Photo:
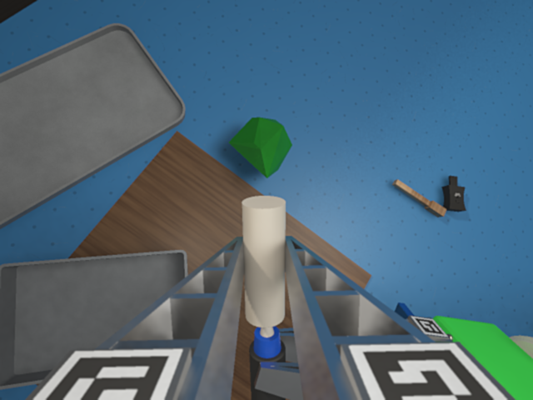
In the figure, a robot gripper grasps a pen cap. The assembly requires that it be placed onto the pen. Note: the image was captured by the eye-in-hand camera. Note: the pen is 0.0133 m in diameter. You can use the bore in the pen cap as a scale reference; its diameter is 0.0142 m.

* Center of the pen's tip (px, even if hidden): [266, 321]
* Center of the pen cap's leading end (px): [265, 315]
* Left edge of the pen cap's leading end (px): [245, 315]
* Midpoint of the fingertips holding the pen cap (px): [264, 250]
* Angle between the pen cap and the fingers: 83°
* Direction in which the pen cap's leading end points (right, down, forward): [0.01, 0.96, 0.29]
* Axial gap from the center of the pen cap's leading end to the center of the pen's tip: 10.0 mm
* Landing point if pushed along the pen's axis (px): [265, 333]

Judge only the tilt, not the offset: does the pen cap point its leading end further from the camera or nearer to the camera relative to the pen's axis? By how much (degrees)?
1° nearer

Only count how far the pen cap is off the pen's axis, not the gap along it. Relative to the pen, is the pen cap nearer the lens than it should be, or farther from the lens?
Nearer

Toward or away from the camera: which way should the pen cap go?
Away from the camera
